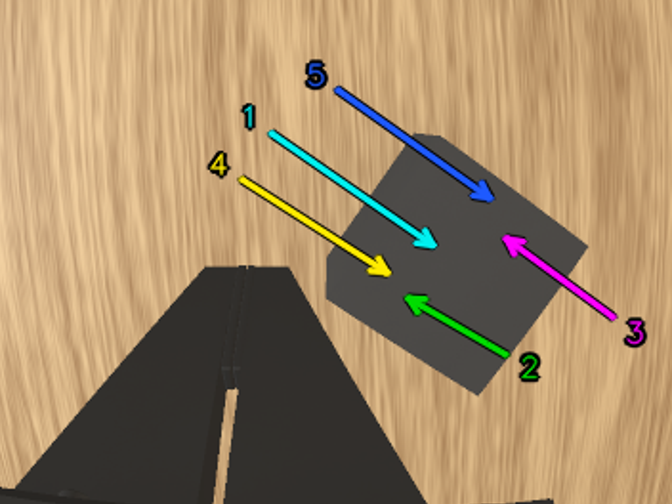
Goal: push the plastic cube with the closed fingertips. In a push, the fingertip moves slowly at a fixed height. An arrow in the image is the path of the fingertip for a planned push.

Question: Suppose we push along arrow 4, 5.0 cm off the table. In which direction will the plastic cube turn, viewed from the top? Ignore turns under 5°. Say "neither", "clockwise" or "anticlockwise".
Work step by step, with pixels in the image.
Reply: The push goes from [241, 179] to [387, 272].
In the image, it goes mostly right.
The center of mass is at [444, 253]. Projected to the push's height, it's at [457, 267].
The push's line passes below the center of mass.
Pushing right, below the center of mass, turns it counterclockwise.
Answer: anticlockwise
